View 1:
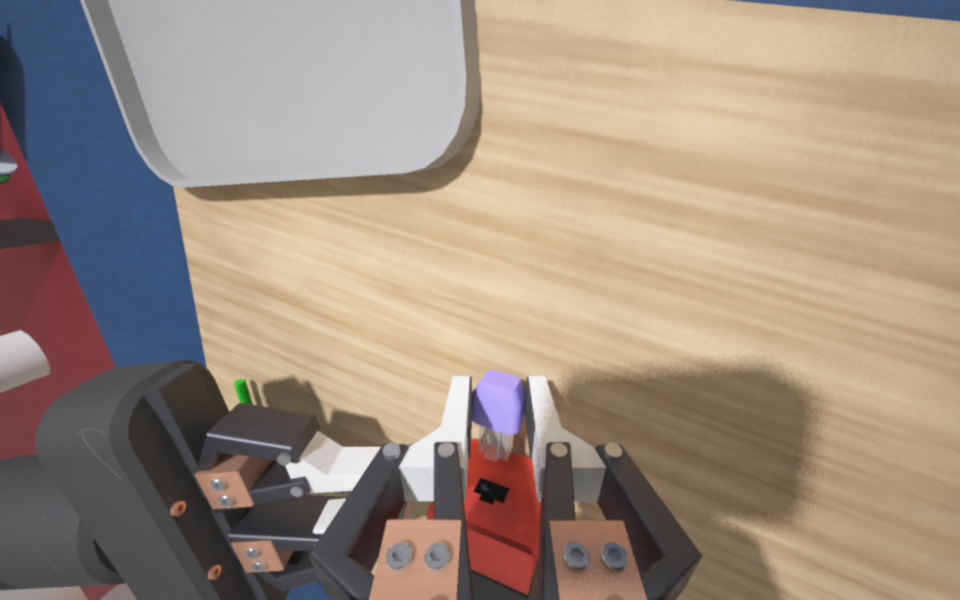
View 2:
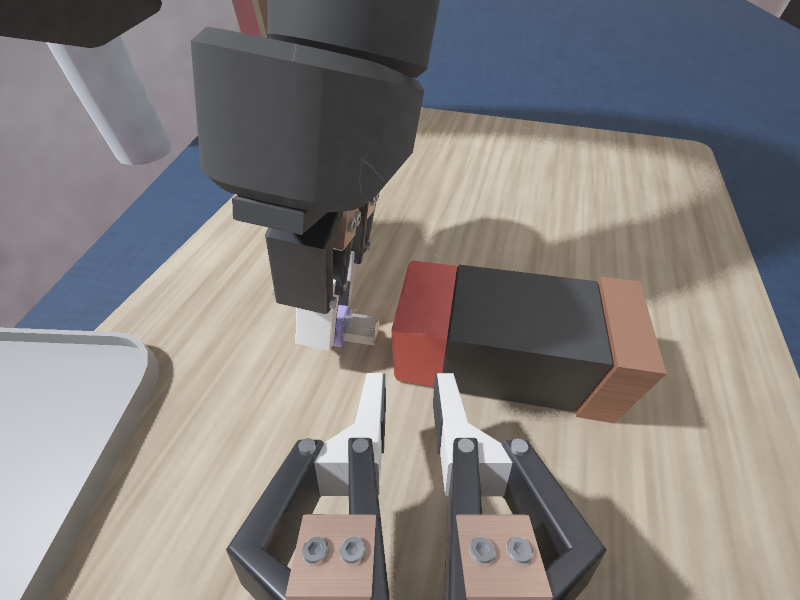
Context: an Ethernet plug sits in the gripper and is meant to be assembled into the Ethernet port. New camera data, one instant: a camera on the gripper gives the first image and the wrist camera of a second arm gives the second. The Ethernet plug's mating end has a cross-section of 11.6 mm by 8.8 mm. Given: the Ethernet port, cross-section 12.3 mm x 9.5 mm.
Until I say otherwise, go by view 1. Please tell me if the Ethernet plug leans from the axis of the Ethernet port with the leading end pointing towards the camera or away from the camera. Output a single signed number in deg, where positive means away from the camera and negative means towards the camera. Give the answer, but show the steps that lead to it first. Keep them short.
Leading end at (495,450)
30 mm back along its center line: (500,386)
If it were straight, that would be at (500,386)
The difference has a component of 0.0 px towards the camera
At about 1.68 px/mm, that's 0.0 / 1.68 = 0.0 mm
Its tail end leans asin(0.0 / 30) = 0° that way
=> 0
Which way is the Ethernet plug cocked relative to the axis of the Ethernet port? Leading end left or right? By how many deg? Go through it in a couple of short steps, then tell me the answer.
Leading end at (495,450)
30 mm back along its center line: (500,386)
If it were straight, that would be at (500,386)
The difference has a component of 0.0 px left
At about 2.82 px/mm, that's 0.0 / 2.82 = 0.0 mm
Its tail end leans asin(0.0 / 30) = 0° that way
=> 0 deg
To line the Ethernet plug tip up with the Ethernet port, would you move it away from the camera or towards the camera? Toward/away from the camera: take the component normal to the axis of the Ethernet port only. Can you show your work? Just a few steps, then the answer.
View 1: leading end at (495,450), Ethernet port at (491,490)
View 2: leading end at (376,331), Ethernet port at (400,319)
Let g be the gap along the axis, d the offset away from view 1's camera, and s the offset to the right in view 1
s ≈ 0.2 mm
In view 1 it looks 13.8 mm out along the axis: 0.65 g + 0.76 d = 13.8
In view 2 it looks 10.2 mm out along the axis: 0.99 g - 0.08 d - 0.11 s = 10.2
Solving: g = 11.0 mm, d = 8.7 mm
=> towards
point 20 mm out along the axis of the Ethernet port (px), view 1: (494,449)
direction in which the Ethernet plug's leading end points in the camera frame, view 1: [-0.06, 0.92, 0.40]
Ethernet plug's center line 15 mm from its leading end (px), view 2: (345,326)
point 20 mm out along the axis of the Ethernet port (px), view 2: (357,313)
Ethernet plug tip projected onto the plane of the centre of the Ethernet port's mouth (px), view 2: (399,334)
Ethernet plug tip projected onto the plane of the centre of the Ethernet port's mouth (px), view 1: (493,471)
